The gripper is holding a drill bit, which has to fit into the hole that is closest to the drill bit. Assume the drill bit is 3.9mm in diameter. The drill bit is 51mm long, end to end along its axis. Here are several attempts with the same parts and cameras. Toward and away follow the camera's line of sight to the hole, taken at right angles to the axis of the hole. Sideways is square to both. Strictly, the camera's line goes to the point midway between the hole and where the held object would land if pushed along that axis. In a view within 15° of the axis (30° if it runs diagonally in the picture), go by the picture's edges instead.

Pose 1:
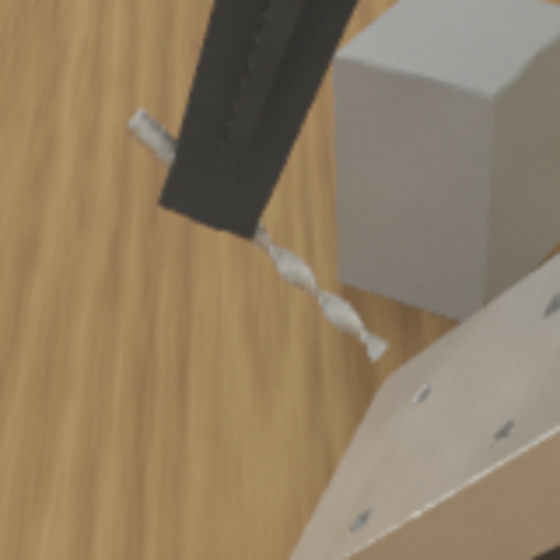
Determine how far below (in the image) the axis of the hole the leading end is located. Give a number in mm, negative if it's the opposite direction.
0

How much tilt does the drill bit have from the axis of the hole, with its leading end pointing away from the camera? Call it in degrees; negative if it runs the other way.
0.0
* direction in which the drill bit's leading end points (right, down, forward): [0.72, 0.63, 0.27]

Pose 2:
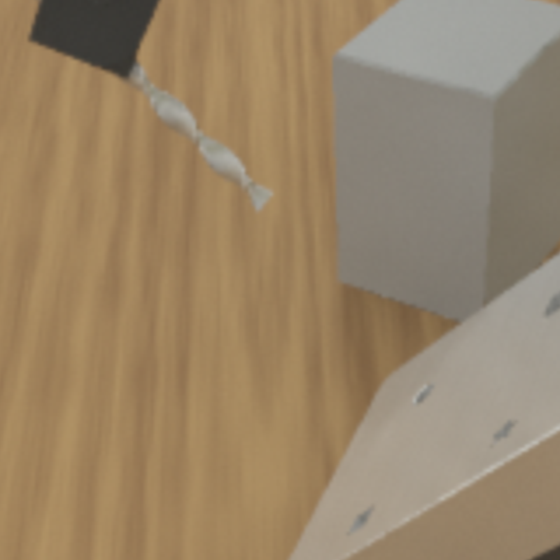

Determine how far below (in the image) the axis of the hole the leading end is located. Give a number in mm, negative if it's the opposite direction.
-4

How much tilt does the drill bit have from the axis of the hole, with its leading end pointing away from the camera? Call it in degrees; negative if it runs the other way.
3.6
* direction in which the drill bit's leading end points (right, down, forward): [0.71, 0.62, 0.33]
